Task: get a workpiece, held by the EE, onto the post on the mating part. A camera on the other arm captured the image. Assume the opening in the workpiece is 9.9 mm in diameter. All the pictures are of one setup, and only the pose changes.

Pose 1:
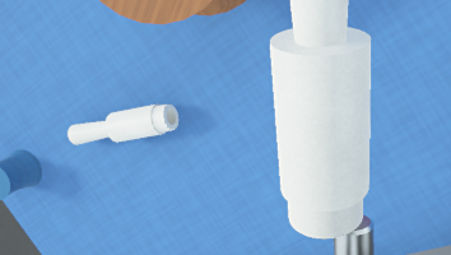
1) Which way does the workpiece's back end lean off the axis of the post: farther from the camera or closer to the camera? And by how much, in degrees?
closer, 9 degrees

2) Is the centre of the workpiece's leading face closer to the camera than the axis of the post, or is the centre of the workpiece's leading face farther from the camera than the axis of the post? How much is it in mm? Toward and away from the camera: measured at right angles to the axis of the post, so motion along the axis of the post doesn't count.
farther, 0.9 mm

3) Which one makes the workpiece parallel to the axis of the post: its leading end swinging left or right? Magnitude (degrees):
right, 1 degree

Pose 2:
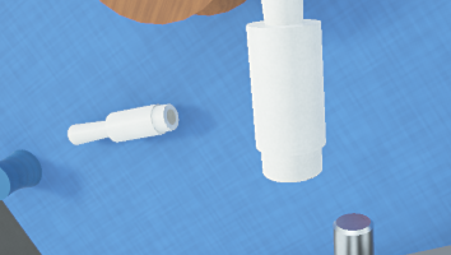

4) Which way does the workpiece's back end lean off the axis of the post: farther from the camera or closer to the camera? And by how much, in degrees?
0 degrees

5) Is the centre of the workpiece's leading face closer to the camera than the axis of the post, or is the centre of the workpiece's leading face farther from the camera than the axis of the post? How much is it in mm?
farther, 29.8 mm

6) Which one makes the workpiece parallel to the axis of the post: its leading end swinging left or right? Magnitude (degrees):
0 degrees
